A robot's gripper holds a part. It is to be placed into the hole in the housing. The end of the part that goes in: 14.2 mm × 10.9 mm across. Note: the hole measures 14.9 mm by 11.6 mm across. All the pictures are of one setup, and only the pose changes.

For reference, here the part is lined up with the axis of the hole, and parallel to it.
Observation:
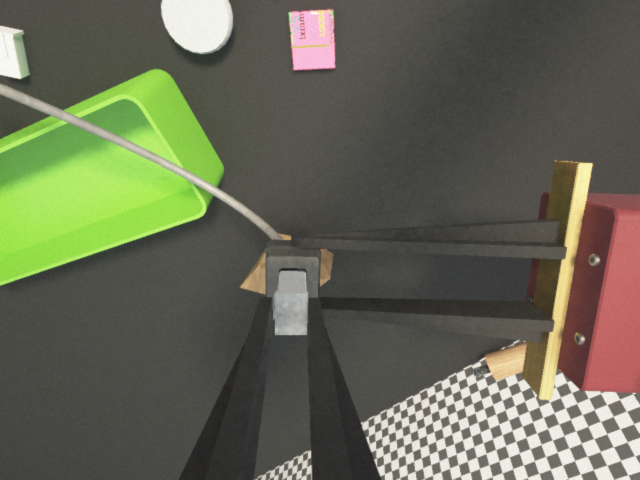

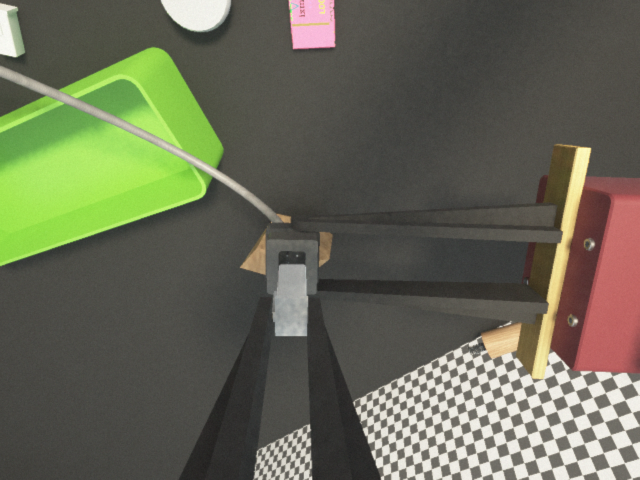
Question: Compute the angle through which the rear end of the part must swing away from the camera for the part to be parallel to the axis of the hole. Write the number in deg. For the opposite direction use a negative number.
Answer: -7
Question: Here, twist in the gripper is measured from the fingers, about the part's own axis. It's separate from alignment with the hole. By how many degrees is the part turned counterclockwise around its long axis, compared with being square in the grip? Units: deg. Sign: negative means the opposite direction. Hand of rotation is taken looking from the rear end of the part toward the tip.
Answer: 0
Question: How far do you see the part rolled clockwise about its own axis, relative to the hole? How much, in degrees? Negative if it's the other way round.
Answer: 0
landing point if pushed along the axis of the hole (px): (292, 272)
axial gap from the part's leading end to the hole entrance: 7.9 mm

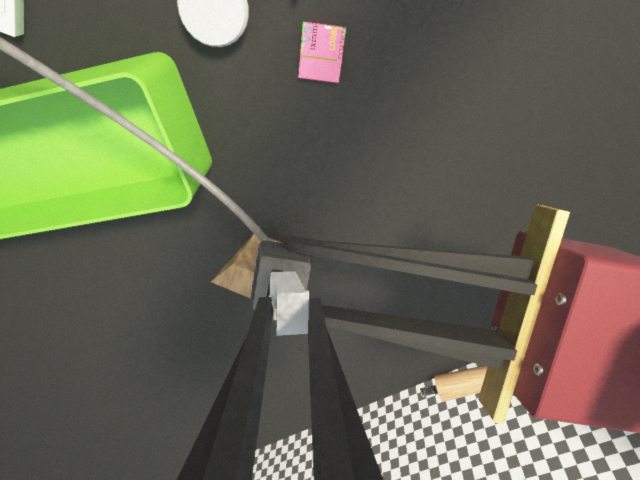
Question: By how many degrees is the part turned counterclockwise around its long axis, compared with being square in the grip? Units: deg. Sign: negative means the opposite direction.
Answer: 0
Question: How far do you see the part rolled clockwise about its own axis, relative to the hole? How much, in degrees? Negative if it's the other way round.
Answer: -9
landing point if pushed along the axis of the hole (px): (282, 282)
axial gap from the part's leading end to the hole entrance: 7.1 mm

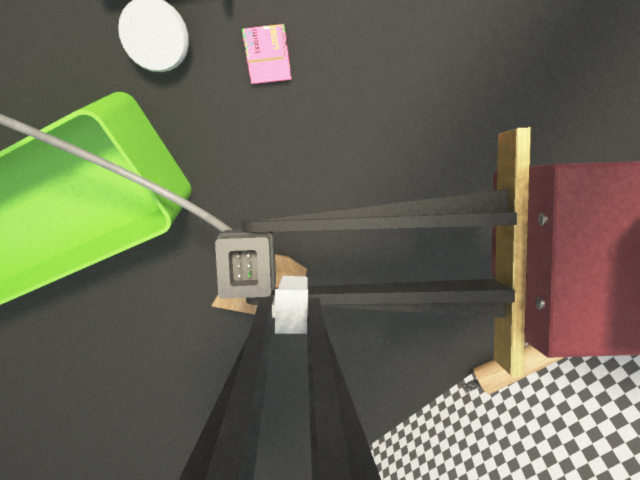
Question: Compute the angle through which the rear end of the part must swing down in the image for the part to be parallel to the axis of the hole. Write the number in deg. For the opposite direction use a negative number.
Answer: 0
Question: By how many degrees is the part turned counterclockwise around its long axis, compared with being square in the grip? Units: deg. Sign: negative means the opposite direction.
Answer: 0
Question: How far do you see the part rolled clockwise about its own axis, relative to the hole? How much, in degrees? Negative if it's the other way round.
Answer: +3
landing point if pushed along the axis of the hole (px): (294, 292)
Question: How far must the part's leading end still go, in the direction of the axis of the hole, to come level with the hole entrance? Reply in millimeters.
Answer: Can't tell exactly from nearly end-on: about 0 to 7 mm. A look from the side would help.

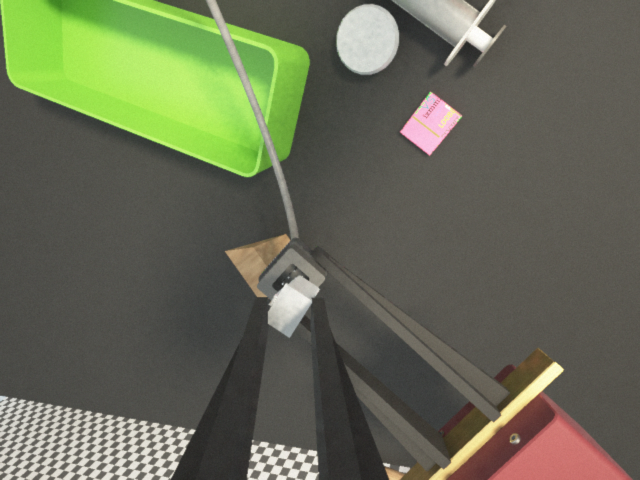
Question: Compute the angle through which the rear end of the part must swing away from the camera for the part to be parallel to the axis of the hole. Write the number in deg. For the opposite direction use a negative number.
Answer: +3
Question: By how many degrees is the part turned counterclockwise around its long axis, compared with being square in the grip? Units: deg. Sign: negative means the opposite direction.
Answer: -31
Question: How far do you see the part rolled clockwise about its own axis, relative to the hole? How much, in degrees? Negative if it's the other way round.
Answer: -10
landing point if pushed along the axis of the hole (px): (303, 284)
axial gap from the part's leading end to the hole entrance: 17.9 mm

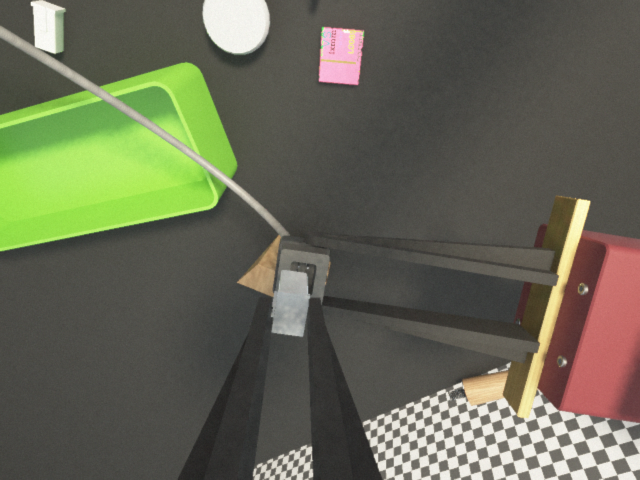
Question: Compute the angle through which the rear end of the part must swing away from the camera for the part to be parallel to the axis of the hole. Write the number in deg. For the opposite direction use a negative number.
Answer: -2
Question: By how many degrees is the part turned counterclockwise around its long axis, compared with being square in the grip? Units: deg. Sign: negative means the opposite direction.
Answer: -8
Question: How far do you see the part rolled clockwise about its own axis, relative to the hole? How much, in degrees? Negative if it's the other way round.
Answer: 0
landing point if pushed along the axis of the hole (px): (292, 278)
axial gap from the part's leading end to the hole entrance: 12.8 mm

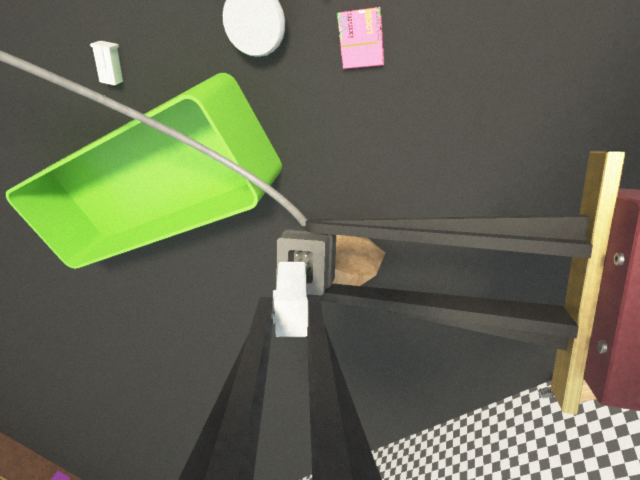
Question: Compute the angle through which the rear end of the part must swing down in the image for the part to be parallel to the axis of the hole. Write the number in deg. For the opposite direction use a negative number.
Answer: -15
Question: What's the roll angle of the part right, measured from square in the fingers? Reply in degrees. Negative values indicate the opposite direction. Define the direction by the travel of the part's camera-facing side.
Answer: -2
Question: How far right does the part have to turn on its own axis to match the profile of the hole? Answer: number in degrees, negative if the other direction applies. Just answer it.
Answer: 0
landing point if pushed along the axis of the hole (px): (300, 267)
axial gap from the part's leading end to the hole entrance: 14.4 mm

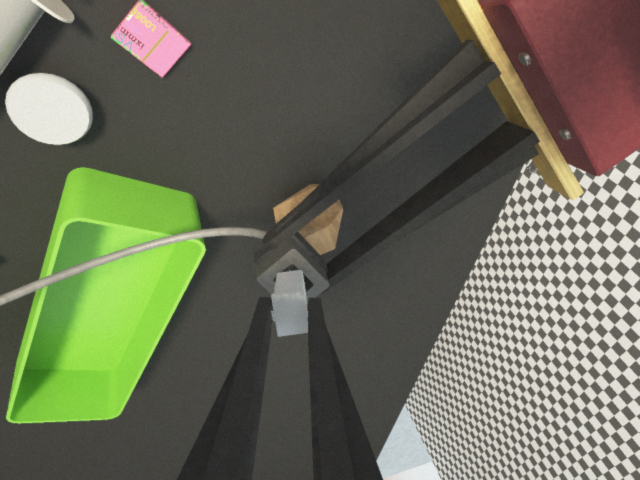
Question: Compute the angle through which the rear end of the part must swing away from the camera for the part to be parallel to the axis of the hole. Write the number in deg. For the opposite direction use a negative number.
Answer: +10
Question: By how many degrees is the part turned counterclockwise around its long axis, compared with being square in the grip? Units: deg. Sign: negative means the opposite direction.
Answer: +9
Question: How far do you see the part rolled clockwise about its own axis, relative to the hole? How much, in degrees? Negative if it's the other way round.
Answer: +33
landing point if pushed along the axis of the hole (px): (290, 279)
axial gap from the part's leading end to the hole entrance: 6.7 mm
